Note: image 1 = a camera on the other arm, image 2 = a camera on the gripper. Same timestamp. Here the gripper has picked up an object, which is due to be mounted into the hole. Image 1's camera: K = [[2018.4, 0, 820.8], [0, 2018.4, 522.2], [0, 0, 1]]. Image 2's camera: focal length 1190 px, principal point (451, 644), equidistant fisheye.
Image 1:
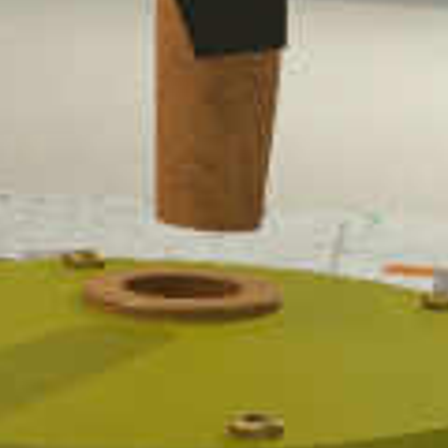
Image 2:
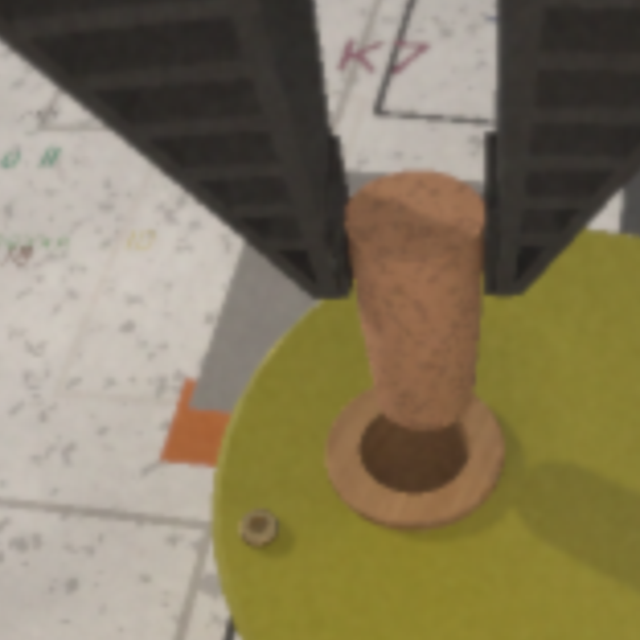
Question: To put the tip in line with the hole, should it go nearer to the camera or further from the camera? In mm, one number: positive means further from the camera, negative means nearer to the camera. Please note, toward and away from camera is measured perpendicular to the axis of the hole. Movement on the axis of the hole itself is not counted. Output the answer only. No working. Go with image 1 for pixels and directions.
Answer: 2

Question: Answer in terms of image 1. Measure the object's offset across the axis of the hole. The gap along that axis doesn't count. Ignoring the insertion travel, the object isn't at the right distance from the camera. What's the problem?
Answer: It's too close to the camera.

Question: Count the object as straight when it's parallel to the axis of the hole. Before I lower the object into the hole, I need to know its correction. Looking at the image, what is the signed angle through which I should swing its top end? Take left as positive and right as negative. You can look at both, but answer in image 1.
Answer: 3°
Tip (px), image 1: (208, 223)
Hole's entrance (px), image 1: (183, 286)
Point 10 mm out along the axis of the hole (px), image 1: (183, 216)
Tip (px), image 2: (425, 391)
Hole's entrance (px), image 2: (414, 446)
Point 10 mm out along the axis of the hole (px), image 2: (412, 408)
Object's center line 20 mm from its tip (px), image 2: (419, 297)
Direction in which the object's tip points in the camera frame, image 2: [0.02, 0.46, 0.89]
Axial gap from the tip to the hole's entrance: 10 mm
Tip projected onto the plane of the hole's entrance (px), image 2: (427, 428)
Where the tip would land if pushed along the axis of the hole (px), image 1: (208, 289)
